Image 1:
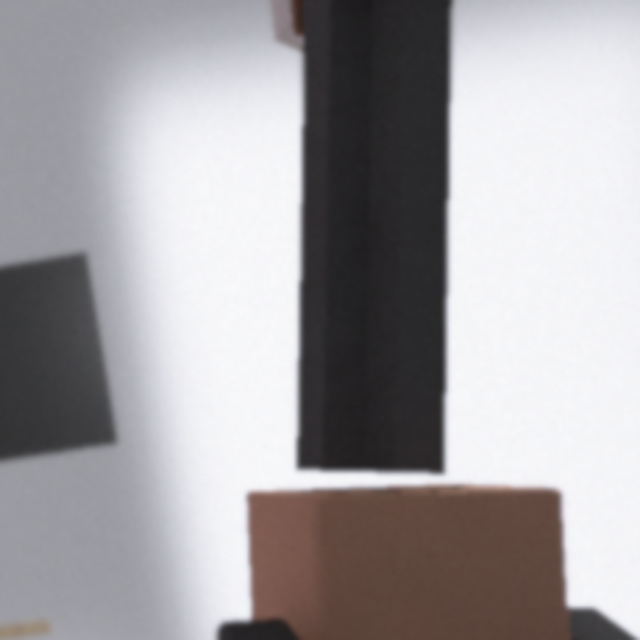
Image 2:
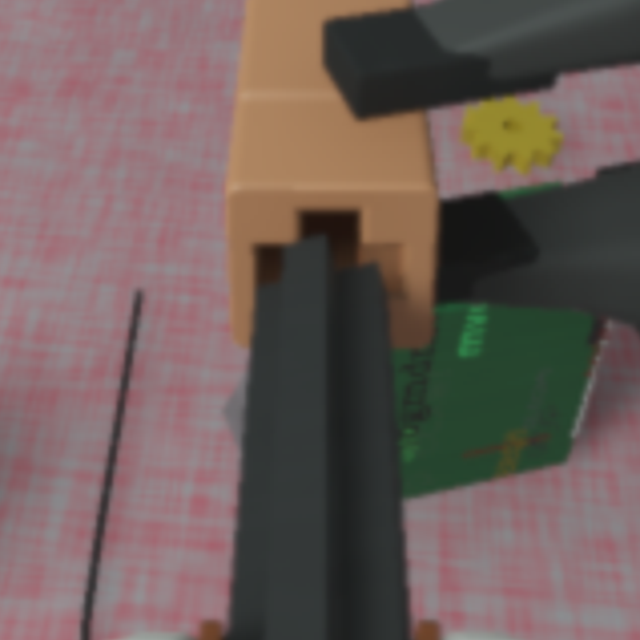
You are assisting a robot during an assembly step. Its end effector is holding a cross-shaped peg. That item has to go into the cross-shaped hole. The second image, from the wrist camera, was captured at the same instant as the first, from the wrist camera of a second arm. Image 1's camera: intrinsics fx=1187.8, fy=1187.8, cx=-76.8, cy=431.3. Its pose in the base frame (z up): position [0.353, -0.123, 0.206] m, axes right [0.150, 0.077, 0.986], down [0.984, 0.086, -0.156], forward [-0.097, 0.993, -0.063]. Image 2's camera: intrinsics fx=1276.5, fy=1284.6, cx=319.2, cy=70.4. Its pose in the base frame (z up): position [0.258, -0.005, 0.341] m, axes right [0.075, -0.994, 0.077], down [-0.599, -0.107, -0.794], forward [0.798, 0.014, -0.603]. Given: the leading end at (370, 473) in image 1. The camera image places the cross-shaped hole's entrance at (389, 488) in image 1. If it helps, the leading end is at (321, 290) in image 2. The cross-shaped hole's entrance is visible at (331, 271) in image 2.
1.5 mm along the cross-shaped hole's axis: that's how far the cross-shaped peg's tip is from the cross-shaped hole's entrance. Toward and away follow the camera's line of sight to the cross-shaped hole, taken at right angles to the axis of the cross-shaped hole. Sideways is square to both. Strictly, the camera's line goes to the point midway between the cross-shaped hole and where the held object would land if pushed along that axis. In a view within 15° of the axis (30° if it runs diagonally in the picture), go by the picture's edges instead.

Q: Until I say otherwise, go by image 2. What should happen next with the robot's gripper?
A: Swing the cross-shaped peg's back end 4 degrees away from the viewer, pivoting on its leading end. Turn it 15 degrees clockwise, as seen from its back end. Move the cross-shaped peg 0.11 cm to the right and 0.14 cm toward the viewer. Then guide it straight in.
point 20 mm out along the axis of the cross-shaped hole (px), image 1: (380, 280)
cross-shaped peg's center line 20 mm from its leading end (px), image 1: (373, 267)
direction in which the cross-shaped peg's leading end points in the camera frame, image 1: [-0.03, 1.00, -0.03]
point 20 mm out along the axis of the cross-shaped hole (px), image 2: (333, 409)
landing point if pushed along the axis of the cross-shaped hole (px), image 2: (321, 281)
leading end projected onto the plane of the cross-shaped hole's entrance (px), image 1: (371, 488)
